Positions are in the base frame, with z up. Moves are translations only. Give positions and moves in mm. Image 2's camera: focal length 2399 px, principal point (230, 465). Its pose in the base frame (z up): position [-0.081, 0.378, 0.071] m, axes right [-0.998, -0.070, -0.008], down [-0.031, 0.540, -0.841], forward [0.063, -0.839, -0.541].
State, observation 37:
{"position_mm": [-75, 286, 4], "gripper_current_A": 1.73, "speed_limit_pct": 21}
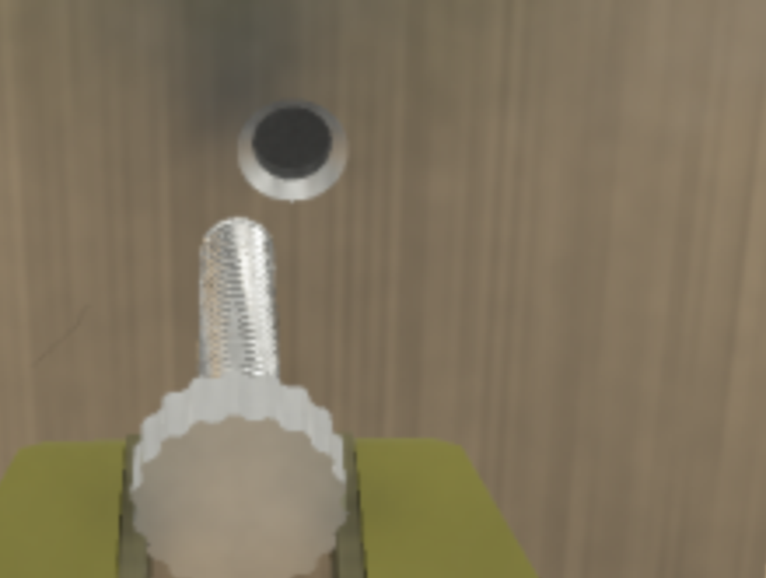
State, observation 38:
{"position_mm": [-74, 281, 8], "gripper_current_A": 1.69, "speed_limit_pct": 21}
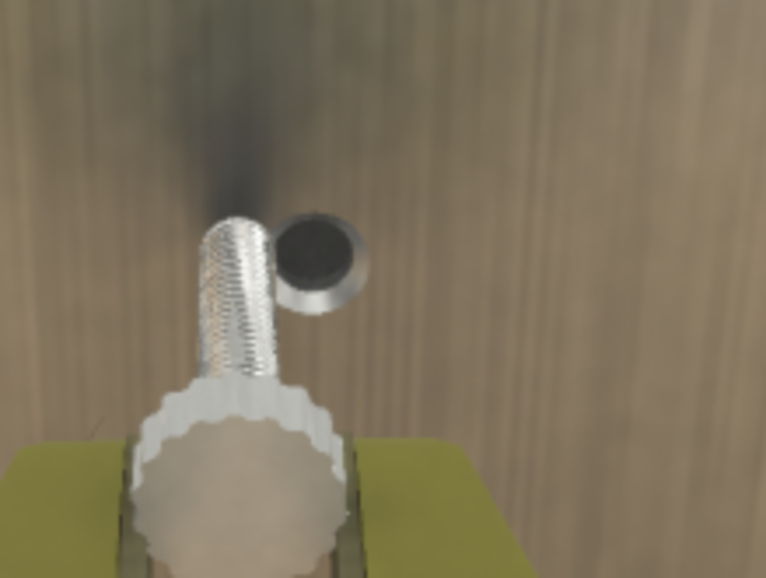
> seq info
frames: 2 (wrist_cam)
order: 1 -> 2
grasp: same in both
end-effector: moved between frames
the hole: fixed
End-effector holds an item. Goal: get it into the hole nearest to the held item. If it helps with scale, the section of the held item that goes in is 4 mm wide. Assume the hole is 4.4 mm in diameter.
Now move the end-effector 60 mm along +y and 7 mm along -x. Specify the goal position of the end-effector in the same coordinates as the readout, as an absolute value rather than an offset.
[-81, 341, 8]
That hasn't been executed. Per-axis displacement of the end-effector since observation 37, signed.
[1, -5, 4]
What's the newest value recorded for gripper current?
1.69 A
